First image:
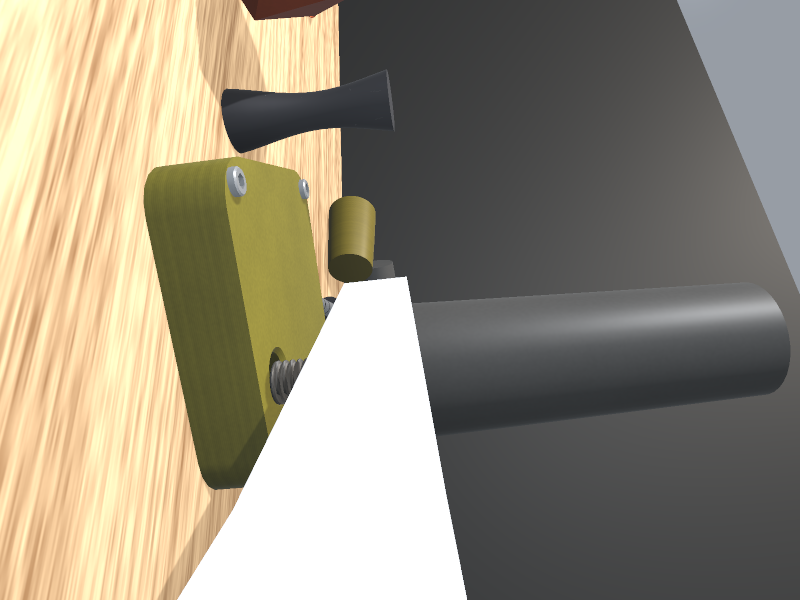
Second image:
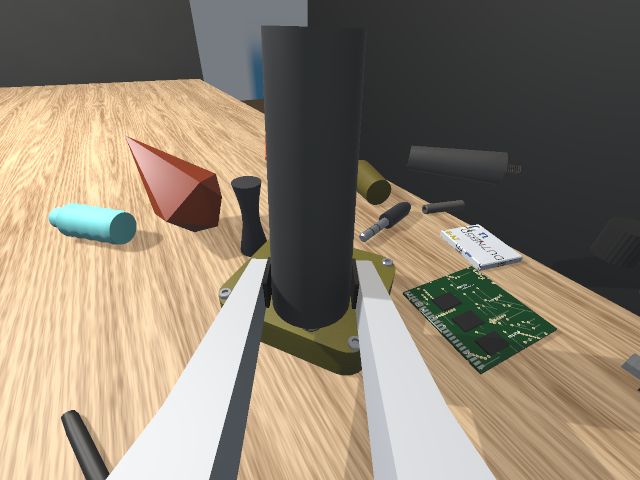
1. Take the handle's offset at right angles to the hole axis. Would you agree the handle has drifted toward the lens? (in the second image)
Yes

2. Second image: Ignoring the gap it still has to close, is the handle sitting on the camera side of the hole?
Yes

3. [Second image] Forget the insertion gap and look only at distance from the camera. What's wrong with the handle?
Too close to the camera.

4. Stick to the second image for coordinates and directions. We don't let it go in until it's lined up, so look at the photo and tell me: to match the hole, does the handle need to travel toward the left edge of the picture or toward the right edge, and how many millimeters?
Toward the right edge, 3.1 mm

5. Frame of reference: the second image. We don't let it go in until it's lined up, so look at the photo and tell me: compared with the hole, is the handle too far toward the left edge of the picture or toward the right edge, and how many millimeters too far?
Toward the left edge, 3.1 mm

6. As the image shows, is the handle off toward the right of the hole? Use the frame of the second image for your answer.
No
